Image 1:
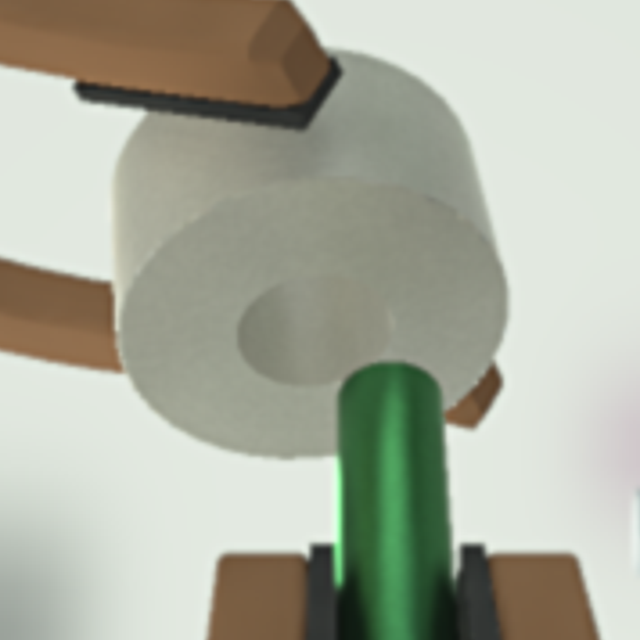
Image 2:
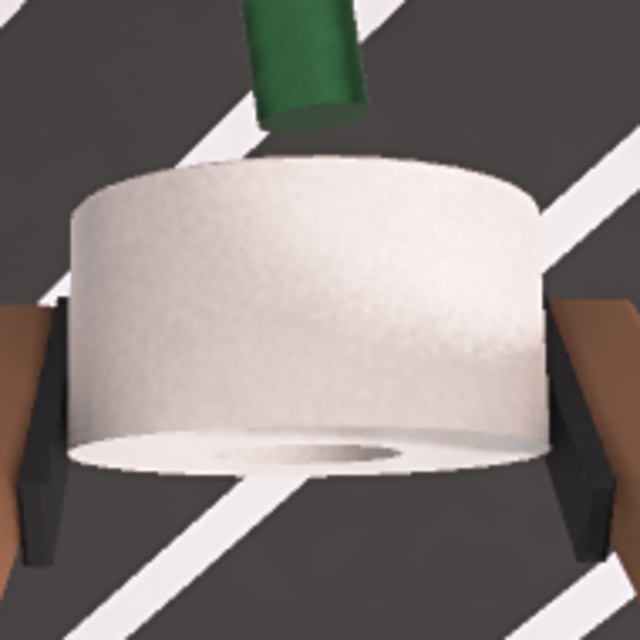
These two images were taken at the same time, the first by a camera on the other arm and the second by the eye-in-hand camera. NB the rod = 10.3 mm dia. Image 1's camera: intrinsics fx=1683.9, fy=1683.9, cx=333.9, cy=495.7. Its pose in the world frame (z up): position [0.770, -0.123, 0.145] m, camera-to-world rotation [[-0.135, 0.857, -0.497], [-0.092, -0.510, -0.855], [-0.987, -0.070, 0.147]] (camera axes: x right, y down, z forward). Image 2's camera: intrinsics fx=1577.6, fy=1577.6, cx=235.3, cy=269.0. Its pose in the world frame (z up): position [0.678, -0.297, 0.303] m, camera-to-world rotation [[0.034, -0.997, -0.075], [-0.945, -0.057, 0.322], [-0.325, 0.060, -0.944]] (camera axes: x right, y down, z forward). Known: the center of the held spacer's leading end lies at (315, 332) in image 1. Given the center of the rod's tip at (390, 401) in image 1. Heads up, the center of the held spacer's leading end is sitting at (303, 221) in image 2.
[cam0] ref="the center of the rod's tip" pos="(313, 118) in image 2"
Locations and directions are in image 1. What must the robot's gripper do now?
Tilt the held spacer's tail end 7 degrees to the right and 5 degrees away from the viewer, pivoting on its leading end. Shift the held spacer 7 mm to the right. Then guide it straight on.
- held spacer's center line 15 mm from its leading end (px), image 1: (299, 232)
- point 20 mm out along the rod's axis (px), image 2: (346, 335)
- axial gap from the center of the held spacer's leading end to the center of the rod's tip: 10 mm
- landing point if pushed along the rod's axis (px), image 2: (285, 103)
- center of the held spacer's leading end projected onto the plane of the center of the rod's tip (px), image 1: (314, 402)
